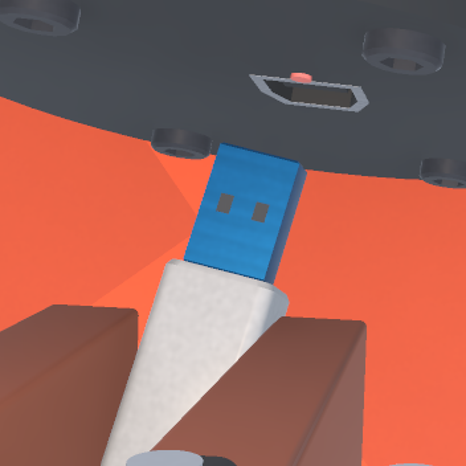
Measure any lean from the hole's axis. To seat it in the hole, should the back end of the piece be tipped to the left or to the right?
right
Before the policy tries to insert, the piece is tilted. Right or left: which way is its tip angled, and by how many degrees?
Right, 8 degrees
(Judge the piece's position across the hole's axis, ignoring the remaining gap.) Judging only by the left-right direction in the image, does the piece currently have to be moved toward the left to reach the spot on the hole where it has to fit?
No
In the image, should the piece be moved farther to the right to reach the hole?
Yes
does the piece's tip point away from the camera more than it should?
no
